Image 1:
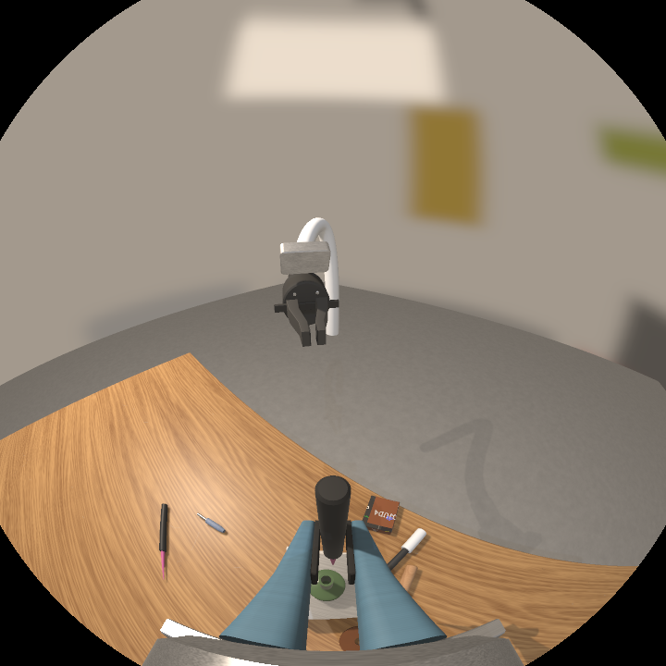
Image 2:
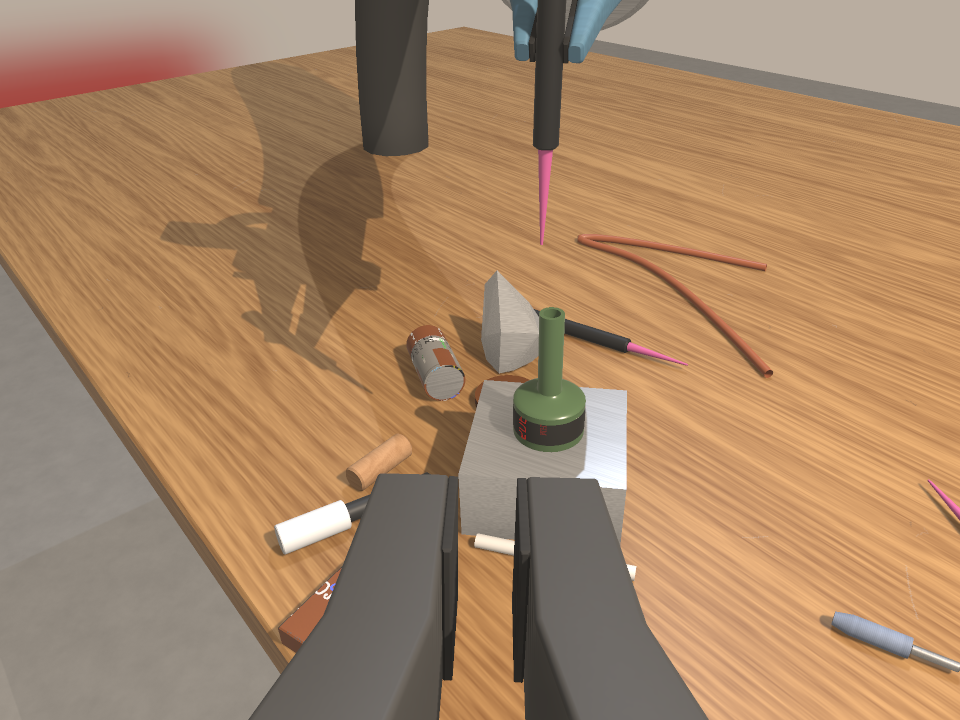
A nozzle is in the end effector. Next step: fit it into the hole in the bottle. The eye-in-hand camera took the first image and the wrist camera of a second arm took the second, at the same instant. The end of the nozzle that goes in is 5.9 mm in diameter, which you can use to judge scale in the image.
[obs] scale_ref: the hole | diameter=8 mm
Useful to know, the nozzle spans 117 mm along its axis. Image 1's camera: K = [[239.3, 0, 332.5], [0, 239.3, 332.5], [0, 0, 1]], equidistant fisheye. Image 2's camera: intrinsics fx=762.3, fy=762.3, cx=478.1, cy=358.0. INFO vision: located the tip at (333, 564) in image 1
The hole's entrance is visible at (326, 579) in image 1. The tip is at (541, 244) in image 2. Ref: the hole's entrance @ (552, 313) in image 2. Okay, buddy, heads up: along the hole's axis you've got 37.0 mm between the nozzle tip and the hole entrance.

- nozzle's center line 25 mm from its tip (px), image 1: (333, 557)
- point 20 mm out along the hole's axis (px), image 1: (326, 577)
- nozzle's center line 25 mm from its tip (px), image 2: (543, 187)
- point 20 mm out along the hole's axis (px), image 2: (553, 273)
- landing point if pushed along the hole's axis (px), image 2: (539, 320)
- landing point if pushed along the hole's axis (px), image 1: (332, 571)

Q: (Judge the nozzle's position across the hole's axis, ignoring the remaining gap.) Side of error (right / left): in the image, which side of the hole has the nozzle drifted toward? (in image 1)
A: Right

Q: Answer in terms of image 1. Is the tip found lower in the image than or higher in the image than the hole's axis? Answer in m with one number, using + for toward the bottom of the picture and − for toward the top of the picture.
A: -0.0075

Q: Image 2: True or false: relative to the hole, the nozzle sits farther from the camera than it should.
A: False

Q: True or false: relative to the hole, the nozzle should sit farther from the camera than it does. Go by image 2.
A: True

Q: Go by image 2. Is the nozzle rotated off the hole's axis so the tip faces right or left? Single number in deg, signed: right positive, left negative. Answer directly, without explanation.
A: -1
